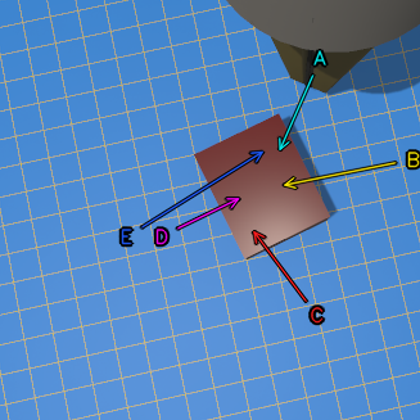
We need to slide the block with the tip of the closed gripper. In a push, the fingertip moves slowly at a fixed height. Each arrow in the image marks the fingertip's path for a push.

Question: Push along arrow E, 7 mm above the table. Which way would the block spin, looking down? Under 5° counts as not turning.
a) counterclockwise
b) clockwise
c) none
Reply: b
